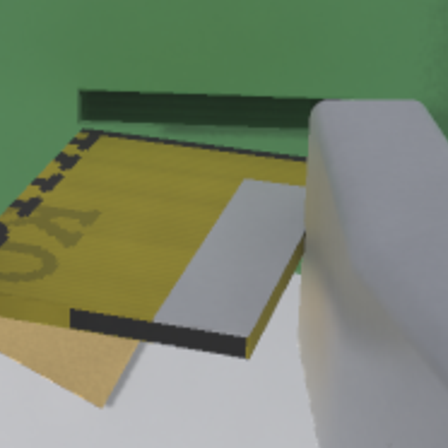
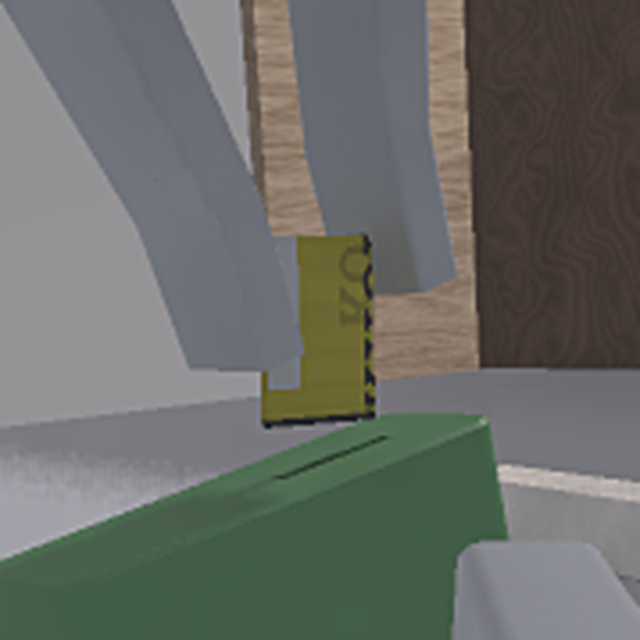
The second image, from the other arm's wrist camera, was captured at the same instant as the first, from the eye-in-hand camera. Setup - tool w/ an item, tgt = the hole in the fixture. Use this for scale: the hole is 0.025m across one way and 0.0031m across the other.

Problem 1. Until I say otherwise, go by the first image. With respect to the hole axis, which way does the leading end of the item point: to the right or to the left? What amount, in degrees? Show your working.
Leading end at (209, 154)
30 mm back along its center line: (97, 308)
If it were straight, that would be at (186, 319)
The difference has a component of 89.7 px to the left
At about 13.68 px/mm, that's 89.7 / 13.68 = 6.6 mm
Its tail end leans asin(6.6 / 30) = 13° that way, so its leading end points to the right
So: 13° right
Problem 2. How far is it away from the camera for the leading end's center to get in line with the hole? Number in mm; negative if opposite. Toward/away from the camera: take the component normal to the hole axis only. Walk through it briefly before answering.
The first image: leading end at (209, 154), hole at (213, 111)
The second image: leading end at (319, 423), hole at (332, 457)
Let g be the gap along the axis, d the offset away from the first image's camera, and s the offset to the right in the first image
s ≈ 0.2 mm
In the first image it looks 3.8 mm out along the axis: 0.38 g + 0.93 d = 3.8
In the second image it looks 6.2 mm out along the axis: 0.98 g + 0.18 d - 0.11 s = 6.2
Solving: g = 6.1 mm, d = 1.6 mm
So: -1.6
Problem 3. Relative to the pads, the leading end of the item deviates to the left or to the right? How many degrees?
18° right
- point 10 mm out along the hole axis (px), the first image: (207, 154)
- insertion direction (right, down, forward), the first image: [0.12, -0.45, 0.89]
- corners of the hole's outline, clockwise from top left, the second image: (273, 478), (378, 436), (390, 436), (284, 478)
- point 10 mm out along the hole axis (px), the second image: (321, 401)
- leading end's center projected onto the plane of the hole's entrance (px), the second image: (326, 456)
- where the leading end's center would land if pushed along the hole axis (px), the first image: (212, 128)
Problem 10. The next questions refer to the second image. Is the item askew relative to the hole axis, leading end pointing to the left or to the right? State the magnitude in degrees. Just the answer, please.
10° left
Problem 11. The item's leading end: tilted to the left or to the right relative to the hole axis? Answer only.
left
